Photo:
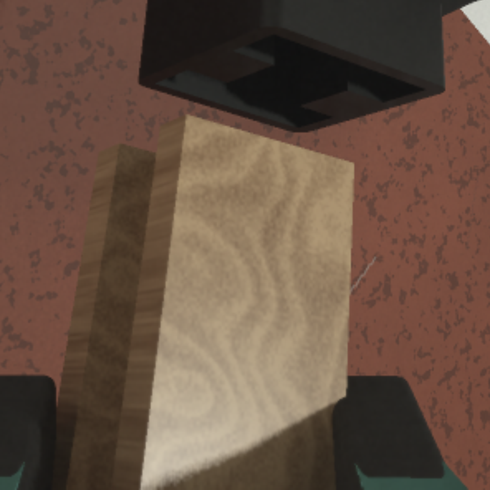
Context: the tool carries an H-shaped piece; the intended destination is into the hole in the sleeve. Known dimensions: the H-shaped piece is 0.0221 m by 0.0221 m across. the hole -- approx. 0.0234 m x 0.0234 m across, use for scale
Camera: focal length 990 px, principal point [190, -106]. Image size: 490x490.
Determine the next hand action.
Turn the H-shaped piece 5° clockwise, as seen from its back end. Move the H-shaped piece 7.4 mm right and 0.5 mm toward the camera. Then push it straight in.

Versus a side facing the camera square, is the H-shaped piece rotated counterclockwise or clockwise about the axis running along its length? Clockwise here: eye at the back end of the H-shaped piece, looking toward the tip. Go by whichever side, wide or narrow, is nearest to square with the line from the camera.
Clockwise
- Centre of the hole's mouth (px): [287, 86]
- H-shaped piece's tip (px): [221, 157]
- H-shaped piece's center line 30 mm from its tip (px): [192, 445]
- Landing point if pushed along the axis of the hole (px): [226, 83]
